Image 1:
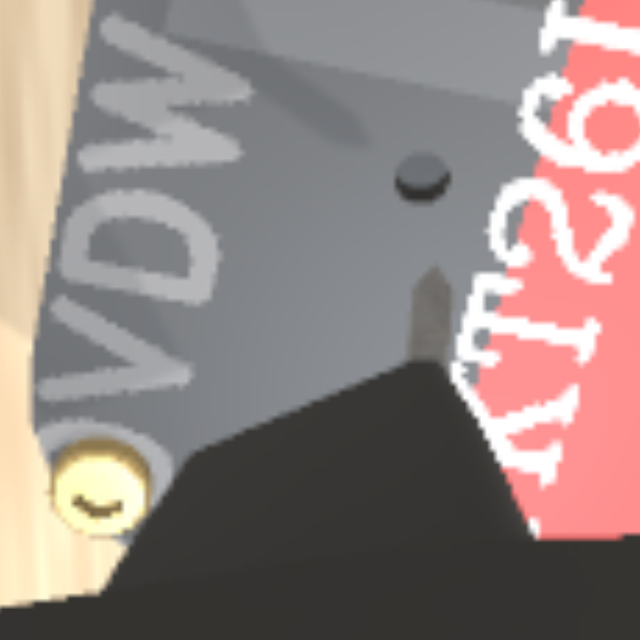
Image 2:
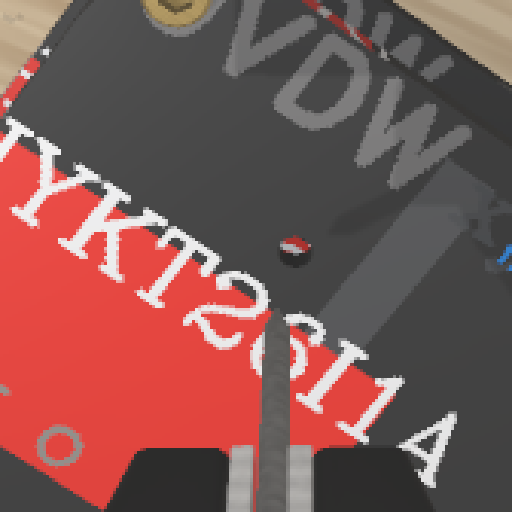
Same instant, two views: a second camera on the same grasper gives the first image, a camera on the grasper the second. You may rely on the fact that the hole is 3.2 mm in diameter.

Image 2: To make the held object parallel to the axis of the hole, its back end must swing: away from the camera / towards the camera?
away
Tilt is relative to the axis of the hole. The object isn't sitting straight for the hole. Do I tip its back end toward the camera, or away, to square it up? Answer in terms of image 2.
Away
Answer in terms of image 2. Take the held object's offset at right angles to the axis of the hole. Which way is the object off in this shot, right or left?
It's off to the left.
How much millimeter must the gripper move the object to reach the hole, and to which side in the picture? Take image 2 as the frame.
1.4 mm to the right
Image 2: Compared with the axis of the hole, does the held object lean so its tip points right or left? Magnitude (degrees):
0 degrees
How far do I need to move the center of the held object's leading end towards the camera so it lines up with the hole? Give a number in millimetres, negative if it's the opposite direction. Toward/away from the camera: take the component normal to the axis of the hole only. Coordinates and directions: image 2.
-0.1
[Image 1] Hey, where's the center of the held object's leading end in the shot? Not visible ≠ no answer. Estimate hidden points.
[435, 267]
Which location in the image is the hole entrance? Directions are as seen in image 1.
[421, 178]
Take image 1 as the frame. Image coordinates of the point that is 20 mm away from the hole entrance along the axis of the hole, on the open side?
[434, 342]
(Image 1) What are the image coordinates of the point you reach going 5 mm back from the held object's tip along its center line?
[431, 312]
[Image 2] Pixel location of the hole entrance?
[295, 252]
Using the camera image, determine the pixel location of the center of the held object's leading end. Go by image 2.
[277, 309]
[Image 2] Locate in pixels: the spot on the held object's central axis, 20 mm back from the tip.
[273, 460]
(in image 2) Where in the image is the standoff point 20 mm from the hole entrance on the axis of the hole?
[292, 398]
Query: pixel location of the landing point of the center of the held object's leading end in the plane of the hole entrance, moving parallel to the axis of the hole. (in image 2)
[280, 251]
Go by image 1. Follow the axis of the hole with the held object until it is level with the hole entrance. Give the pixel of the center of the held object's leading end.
[430, 200]
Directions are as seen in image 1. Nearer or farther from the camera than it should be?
farther
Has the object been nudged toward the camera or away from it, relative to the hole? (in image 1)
Away from it
